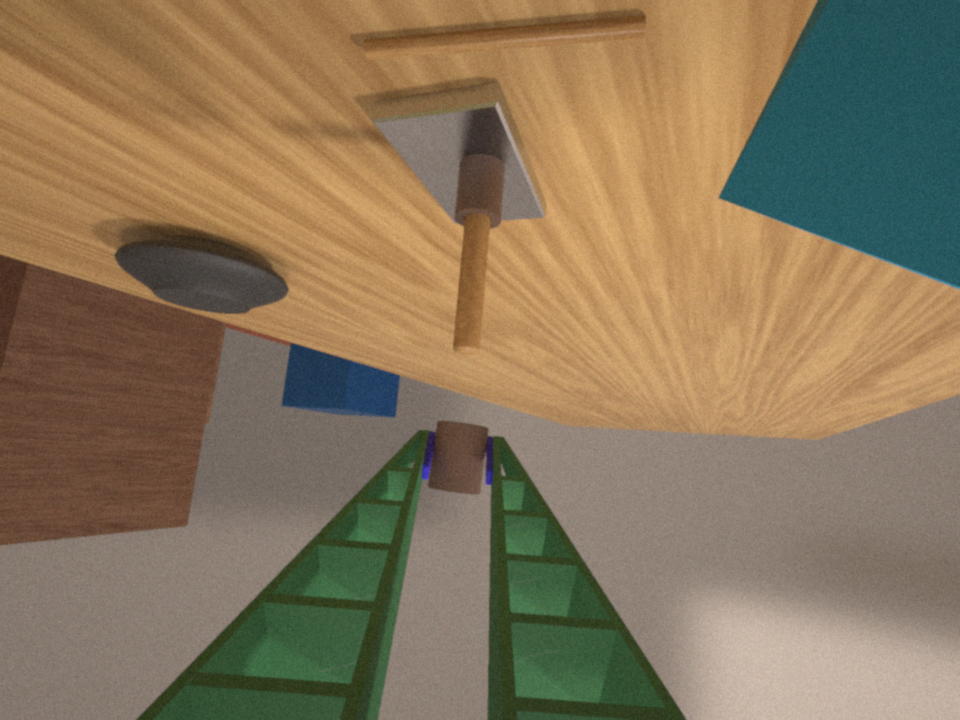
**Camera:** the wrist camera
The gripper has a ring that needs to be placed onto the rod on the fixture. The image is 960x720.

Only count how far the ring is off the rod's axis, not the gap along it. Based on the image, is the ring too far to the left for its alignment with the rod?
No

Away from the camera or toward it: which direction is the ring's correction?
Away from the camera.

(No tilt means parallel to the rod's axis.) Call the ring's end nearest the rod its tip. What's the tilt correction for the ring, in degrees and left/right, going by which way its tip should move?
3° left
